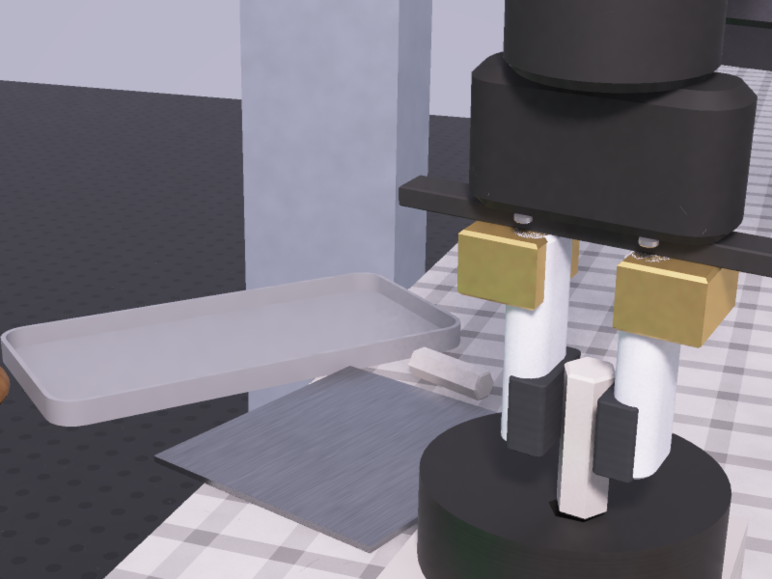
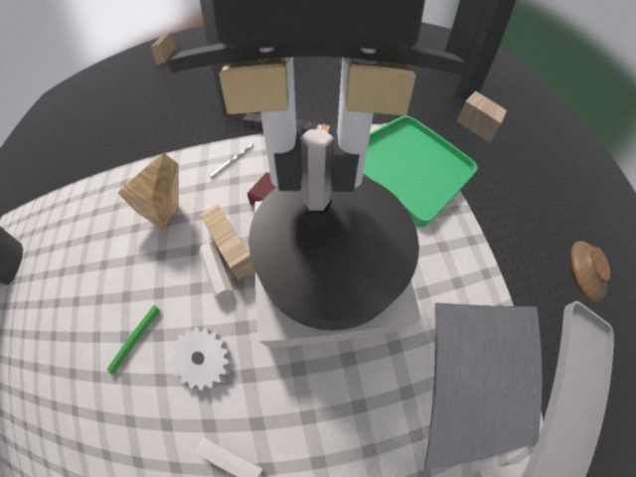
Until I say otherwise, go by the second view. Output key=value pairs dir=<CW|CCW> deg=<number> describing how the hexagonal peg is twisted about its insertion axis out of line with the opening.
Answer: dir=CW deg=7

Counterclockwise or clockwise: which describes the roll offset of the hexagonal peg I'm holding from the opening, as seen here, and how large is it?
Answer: Clockwise, 7°.

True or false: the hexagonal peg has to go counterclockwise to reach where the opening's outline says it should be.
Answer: True.

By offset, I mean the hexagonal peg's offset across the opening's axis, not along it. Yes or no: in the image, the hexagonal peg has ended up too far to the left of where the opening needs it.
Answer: Yes

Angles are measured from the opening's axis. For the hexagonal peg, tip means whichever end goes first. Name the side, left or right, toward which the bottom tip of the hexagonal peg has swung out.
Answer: right

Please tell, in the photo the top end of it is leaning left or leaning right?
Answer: left

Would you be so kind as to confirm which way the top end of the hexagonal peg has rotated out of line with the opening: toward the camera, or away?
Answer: Away

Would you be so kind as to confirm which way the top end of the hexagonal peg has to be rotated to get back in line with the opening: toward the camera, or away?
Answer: Toward
